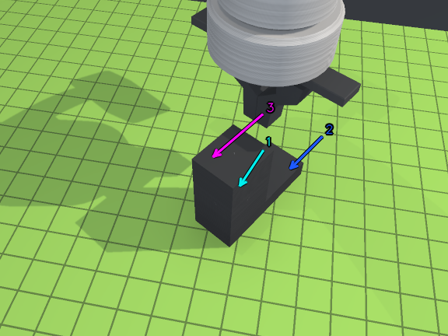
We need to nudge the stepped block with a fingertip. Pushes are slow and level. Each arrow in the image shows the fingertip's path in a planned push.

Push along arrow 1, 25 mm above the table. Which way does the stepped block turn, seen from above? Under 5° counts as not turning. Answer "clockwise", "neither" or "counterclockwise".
neither
